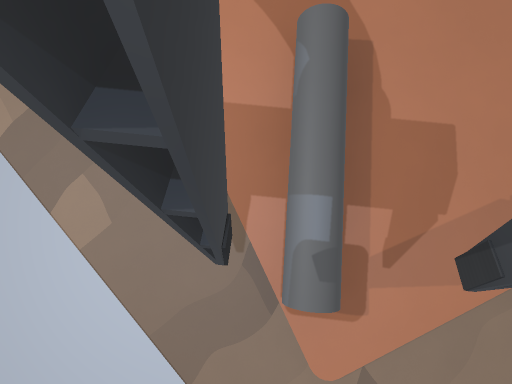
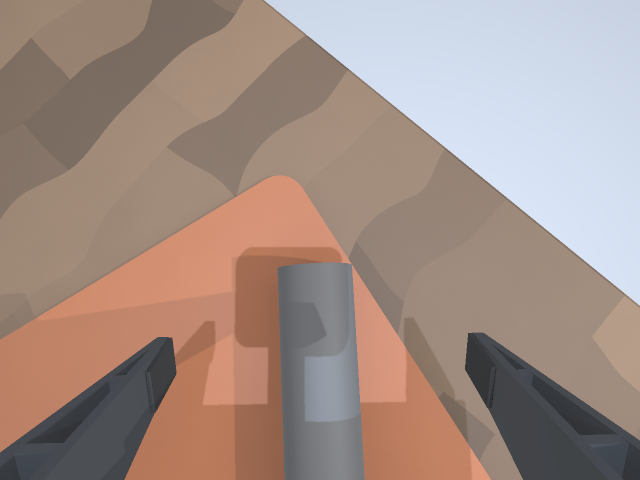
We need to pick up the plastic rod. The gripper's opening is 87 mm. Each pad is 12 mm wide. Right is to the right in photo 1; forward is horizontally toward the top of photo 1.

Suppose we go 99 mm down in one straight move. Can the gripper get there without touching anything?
No.
